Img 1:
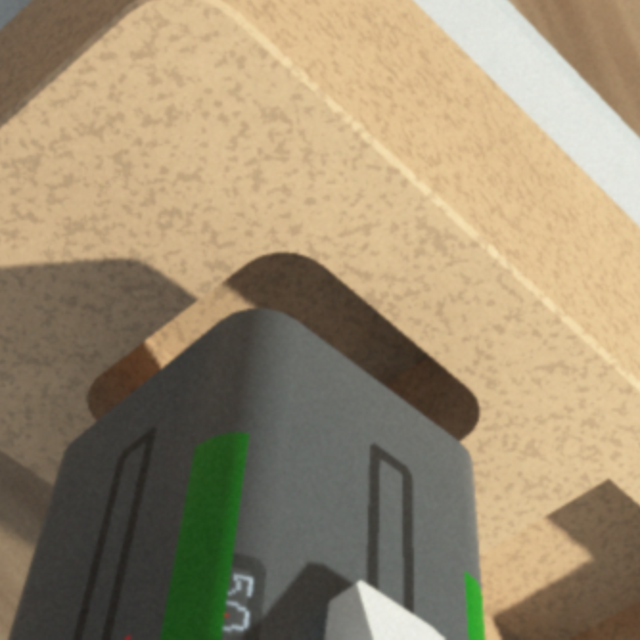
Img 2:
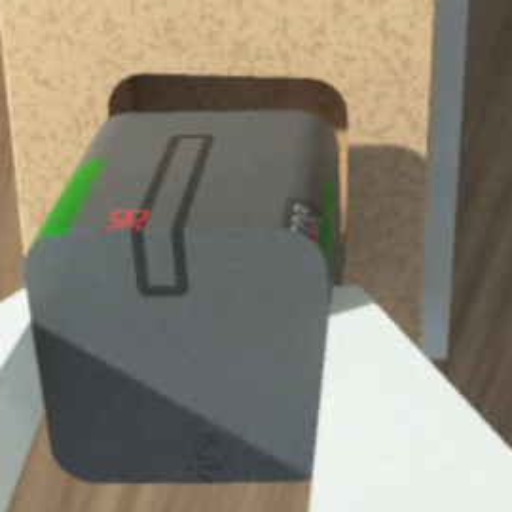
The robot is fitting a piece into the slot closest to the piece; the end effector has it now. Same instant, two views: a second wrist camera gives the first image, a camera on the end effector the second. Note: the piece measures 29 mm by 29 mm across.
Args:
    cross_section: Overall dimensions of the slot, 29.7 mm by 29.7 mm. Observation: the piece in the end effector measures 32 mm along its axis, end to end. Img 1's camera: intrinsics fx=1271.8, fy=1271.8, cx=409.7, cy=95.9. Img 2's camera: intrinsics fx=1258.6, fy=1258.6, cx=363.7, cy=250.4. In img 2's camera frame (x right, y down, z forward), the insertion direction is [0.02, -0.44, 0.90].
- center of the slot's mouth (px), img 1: (284, 408)
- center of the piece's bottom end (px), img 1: (267, 467)
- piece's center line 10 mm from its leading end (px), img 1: (257, 557)
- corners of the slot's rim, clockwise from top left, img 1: (65, 400), (285, 233), (500, 415), (283, 554)
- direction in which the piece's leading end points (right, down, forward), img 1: [-0.01, -0.51, 0.86]
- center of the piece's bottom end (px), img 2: (222, 224)
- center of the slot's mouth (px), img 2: (229, 187)
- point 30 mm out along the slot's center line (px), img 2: (198, 299)
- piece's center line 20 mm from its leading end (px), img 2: (200, 303)
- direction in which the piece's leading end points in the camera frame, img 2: [0.02, -0.44, 0.90]
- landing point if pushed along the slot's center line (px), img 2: (229, 197)
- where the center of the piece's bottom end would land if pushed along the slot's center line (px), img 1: (275, 400)
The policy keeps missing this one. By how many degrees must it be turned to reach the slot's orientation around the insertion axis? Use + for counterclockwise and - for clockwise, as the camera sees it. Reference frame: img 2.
-3°
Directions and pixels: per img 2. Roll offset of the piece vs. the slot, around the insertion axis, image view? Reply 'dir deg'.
ccw 3
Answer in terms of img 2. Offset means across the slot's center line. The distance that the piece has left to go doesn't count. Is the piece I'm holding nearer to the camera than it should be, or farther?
It's farther than it should be.
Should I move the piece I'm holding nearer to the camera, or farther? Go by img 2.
I should move it nearer.
